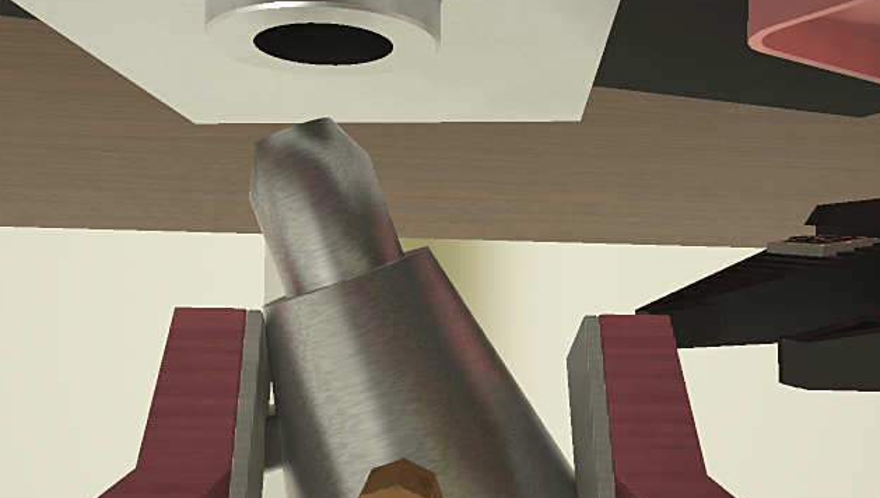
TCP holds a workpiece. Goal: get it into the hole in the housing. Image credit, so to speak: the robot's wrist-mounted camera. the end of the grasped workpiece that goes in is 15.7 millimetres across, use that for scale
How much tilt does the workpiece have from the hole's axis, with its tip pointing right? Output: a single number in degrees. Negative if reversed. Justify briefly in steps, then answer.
Tip at (292,131)
30 mm back along its center line: (375,357)
If it were straight, that would be at (288,374)
The difference has a component of 87.5 px right
At about 8.02 px/mm, that's 87.5 / 8.02 = 10.9 mm
Its rear end leans asin(10.9 / 30) = 21° that way, so its tip points left
Final answer: -21

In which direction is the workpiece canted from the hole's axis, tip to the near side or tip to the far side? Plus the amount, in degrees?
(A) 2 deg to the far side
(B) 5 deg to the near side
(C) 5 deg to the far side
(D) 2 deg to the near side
B

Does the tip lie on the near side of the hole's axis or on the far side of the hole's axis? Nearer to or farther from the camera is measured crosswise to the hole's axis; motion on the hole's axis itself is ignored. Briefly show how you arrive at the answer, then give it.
Tip at (292,131), hole at (323,45)
Gap along the axis ≈ 8.7 mm
Pushed straight in, it lands at (293,61)
Its miss has a component of 17.1 px to the far side
Scale that way ≈ 2.44 px/mm
Offset = 17.1 / 2.44 = 7.0 mm
Final answer: far side
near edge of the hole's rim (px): (325,23)
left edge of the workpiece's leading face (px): (254,144)
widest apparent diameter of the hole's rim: 140 px
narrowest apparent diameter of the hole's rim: 42 px
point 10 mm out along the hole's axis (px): (322,131)
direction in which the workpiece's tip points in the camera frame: [-0.34, -0.93, -0.12]
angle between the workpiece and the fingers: 39 deg
